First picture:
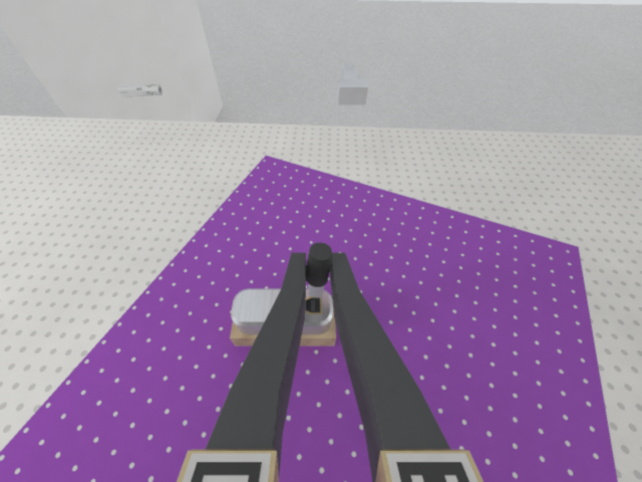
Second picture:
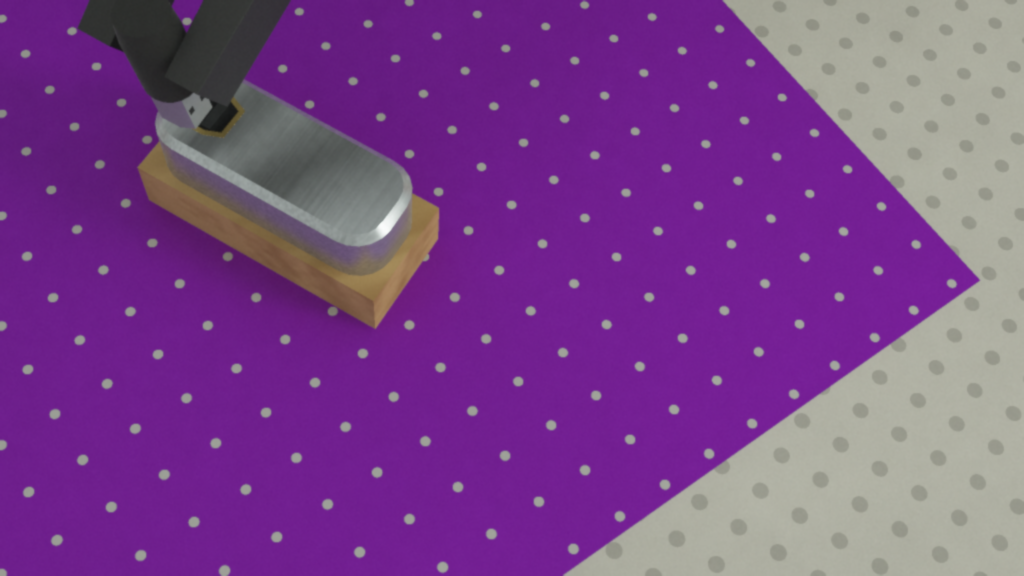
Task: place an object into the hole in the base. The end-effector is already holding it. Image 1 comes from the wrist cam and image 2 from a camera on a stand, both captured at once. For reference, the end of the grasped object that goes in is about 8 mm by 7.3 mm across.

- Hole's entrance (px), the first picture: (313, 305)
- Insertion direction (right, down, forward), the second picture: [-0.07, 0.43, 0.90]
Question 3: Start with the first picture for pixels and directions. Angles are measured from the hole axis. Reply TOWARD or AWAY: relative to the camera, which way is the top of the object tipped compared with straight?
AWAY
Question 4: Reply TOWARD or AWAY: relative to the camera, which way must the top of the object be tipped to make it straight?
TOWARD
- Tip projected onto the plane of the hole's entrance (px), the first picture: (315, 296)
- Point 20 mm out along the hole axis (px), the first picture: (313, 288)
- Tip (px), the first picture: (315, 290)
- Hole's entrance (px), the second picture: (213, 113)
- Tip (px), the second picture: (189, 110)
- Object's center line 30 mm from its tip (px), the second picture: (146, 23)
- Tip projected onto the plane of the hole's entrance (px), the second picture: (194, 128)
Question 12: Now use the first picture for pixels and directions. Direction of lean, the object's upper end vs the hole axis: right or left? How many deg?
Right, 4°
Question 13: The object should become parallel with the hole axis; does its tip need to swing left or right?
Right
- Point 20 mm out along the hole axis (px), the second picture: (199, 55)
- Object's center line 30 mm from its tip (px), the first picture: (320, 255)
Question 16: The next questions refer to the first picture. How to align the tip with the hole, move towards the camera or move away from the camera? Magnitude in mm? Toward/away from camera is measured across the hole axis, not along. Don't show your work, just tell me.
Towards, 5 mm
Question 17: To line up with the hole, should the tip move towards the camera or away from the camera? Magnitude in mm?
Towards, 5 mm
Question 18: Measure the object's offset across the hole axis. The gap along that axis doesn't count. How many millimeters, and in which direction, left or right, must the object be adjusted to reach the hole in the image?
1 mm, left
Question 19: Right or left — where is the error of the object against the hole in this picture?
Right
